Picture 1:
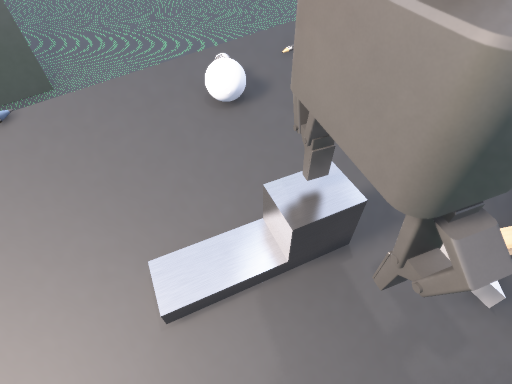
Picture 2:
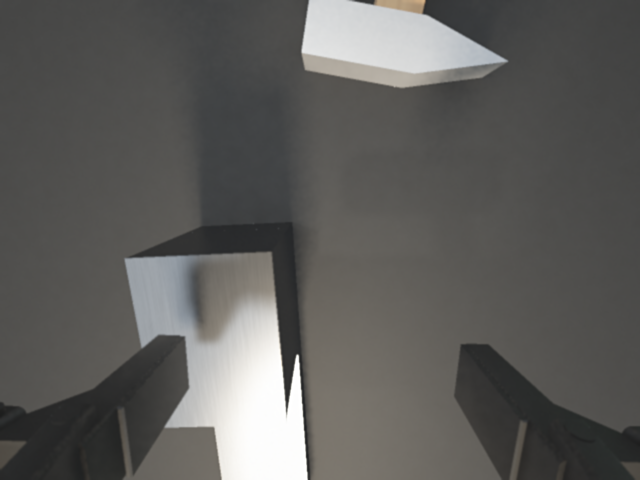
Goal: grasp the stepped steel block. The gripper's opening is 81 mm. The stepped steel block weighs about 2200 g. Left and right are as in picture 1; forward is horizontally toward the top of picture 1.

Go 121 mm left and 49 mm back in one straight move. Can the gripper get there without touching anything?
Yes.
